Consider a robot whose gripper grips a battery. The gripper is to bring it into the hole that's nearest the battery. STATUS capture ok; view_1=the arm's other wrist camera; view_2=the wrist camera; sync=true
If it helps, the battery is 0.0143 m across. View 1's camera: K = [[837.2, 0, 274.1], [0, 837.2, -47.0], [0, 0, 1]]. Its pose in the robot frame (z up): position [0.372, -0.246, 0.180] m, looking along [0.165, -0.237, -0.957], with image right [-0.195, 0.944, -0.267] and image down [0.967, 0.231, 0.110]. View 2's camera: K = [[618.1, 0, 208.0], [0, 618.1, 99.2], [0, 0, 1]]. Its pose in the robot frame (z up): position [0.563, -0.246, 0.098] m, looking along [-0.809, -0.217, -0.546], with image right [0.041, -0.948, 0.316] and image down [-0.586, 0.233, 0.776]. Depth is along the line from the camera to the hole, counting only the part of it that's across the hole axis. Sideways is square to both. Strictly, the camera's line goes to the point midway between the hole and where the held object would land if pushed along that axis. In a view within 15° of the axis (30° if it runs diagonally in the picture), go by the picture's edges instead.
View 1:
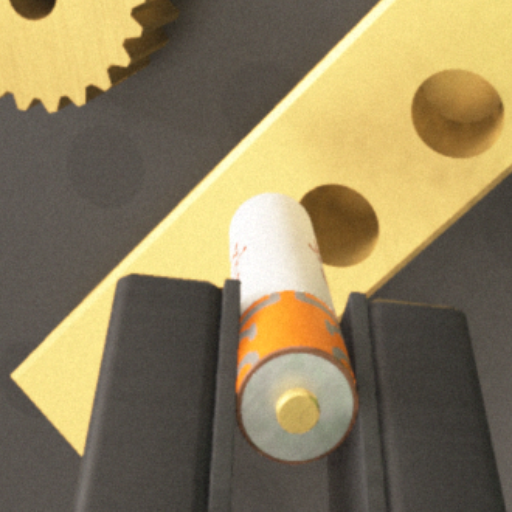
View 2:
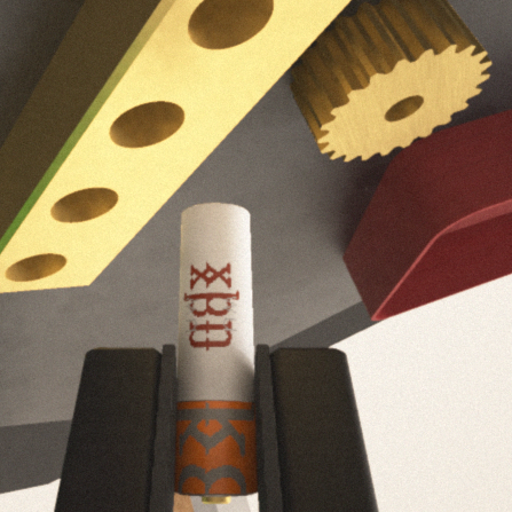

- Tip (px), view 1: [270, 232]
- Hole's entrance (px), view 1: [336, 225]
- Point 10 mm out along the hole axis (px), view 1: [325, 248]
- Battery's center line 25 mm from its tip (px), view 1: [281, 301]
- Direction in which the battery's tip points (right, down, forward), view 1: [-0.07, -0.07, 1.00]
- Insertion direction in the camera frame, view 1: [0.27, -0.11, 0.96]
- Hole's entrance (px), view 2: [147, 125]
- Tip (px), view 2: [215, 213]
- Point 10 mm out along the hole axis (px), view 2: [160, 163]
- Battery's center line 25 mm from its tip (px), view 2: [215, 339]
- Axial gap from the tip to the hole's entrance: 21.7 mm
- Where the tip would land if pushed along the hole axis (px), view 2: [185, 130]
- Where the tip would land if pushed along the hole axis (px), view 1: [300, 185]

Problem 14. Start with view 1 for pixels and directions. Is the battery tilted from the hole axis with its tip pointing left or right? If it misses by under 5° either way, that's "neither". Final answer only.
Left

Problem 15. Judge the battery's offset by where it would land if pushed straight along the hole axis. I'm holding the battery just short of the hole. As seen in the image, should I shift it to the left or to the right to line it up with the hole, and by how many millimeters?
To the right, 9.9 mm

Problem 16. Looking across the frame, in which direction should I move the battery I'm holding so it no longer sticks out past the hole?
To the right.

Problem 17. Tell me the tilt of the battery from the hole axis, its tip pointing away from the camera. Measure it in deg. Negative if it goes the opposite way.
11

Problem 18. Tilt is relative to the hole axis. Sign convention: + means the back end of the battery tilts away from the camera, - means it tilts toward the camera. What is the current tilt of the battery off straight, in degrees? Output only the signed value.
-11

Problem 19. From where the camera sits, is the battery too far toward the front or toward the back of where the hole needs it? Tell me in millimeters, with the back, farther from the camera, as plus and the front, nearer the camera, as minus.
-3.5 mm
